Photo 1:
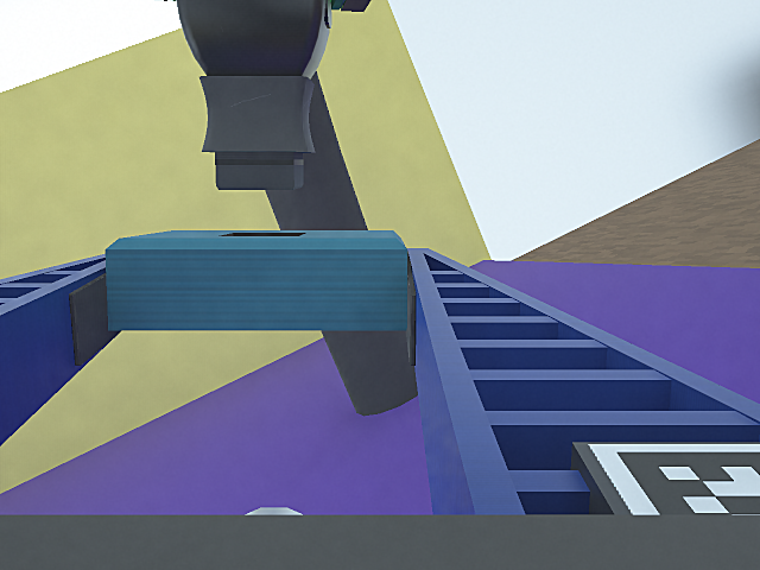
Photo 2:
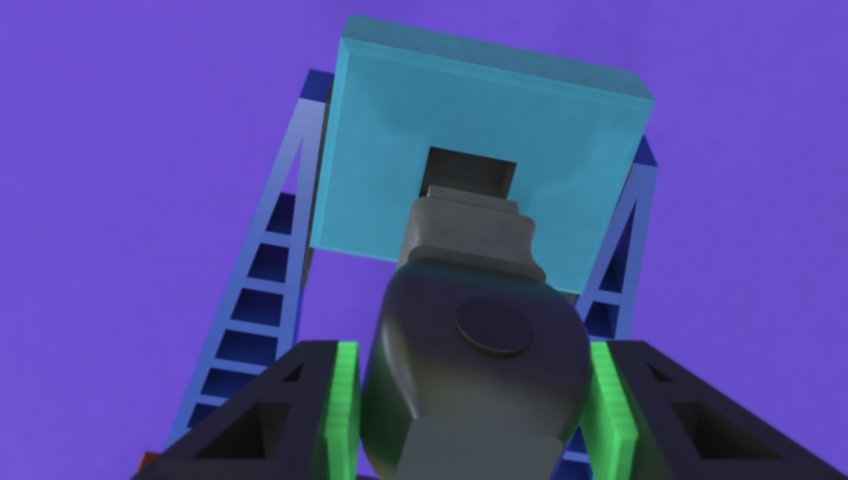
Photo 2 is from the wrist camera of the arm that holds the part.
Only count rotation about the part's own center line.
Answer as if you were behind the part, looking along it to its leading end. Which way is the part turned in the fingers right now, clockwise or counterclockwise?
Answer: Clockwise
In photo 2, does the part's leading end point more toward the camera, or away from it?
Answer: Away
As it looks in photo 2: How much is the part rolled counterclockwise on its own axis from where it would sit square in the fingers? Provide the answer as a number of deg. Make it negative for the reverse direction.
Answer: -12
